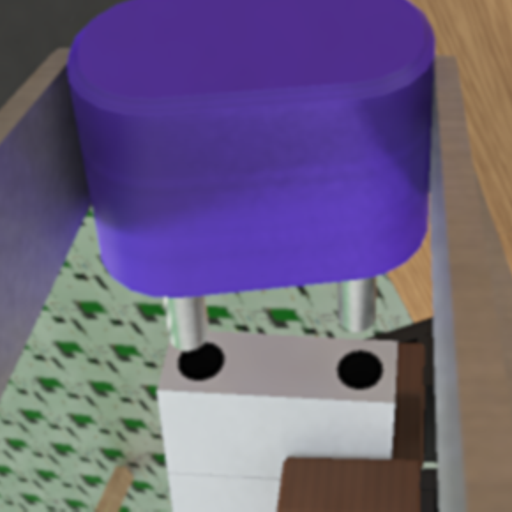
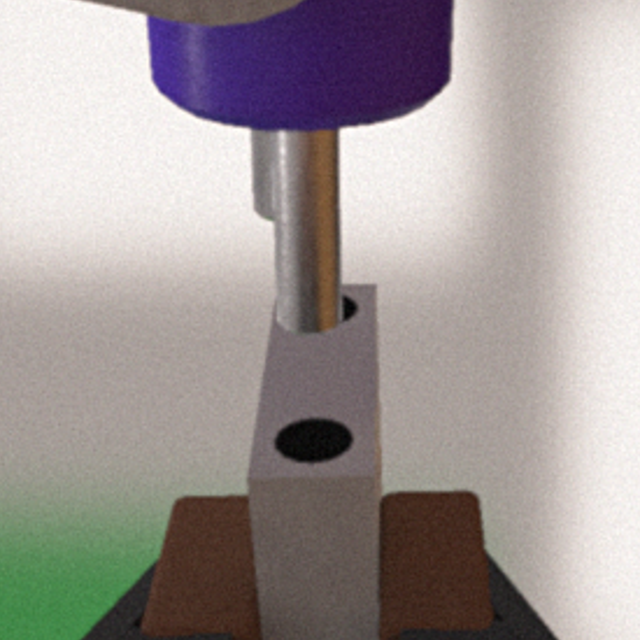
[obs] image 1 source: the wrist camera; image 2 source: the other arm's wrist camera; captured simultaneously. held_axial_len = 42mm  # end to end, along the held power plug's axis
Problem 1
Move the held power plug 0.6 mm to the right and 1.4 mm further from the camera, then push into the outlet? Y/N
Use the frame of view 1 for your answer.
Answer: No. Tilt the held power plug's back end 2° nearer to the camera, pivoting on its tip. Turn it 10° clockwise, as seen from its back end. Then make that move, and guide it straight in.

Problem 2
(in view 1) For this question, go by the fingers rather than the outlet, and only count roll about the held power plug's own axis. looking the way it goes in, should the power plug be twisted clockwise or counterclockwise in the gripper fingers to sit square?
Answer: clockwise
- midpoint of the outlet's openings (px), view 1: [280, 365]
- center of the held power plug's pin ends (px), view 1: [274, 328]
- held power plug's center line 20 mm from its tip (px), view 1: [265, 201]
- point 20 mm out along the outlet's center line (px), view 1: [277, 252]
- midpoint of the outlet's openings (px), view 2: [319, 368]
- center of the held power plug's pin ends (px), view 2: [293, 264]
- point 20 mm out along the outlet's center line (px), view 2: [305, 122]
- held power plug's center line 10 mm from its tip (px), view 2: [290, 134]
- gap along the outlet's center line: 8.9 mm
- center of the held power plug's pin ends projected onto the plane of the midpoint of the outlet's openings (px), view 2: [300, 366]
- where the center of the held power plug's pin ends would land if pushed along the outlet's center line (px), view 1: [276, 375]

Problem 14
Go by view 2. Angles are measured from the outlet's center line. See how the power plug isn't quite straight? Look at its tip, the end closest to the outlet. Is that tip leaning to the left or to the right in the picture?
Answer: Left

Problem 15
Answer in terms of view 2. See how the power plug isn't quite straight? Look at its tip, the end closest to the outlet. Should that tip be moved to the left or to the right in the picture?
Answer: Right
